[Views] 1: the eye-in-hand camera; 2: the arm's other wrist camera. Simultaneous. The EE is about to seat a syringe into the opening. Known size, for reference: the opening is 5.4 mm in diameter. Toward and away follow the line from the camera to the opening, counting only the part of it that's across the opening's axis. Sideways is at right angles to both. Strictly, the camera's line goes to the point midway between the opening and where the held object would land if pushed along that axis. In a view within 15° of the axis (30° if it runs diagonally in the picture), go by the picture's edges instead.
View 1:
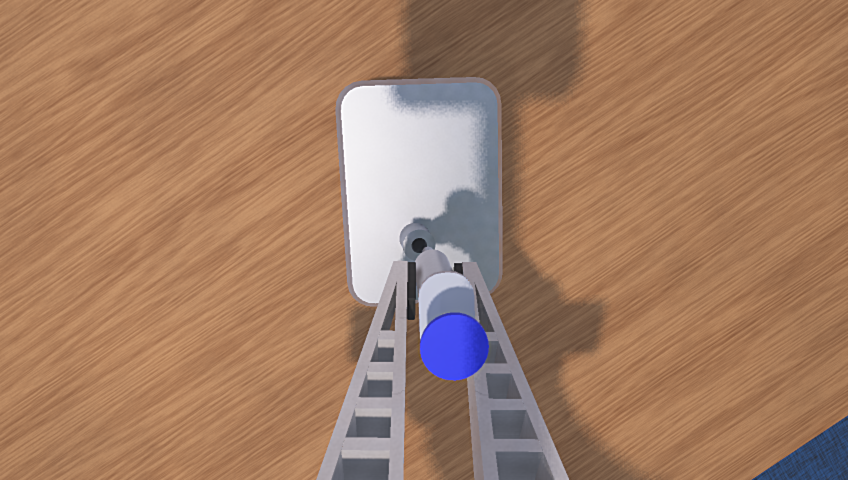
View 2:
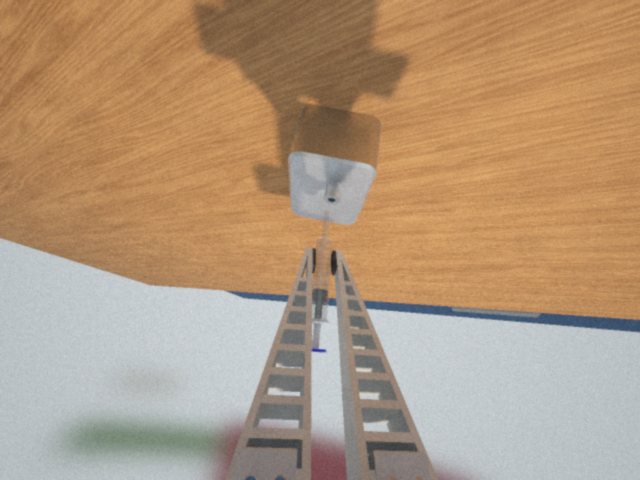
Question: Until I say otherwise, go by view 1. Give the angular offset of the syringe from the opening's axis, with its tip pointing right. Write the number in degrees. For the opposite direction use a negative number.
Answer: 3
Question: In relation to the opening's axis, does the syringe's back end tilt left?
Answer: yes
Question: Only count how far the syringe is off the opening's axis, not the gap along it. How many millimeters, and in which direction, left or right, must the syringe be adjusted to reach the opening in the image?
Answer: 1 mm, left
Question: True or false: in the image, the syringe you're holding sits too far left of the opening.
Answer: False
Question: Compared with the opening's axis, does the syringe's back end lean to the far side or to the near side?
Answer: near side
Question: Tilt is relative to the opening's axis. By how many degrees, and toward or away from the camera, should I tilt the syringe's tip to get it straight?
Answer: 4 degrees, toward the camera.
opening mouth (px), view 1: [419, 245]
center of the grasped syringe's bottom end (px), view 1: [428, 252]
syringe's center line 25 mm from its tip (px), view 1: [432, 269]
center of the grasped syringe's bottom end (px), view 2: [327, 212]
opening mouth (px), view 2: [331, 200]
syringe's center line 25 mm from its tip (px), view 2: [324, 246]
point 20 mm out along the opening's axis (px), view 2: [327, 225]
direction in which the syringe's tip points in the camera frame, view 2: [0.09, -0.92, 0.37]
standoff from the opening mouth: 1.0 cm
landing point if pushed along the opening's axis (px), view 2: [329, 199]
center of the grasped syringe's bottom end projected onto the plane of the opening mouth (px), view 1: [423, 245]
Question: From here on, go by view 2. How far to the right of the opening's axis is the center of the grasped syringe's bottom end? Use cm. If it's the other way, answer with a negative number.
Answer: -0.2
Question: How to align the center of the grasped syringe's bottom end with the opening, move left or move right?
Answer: right
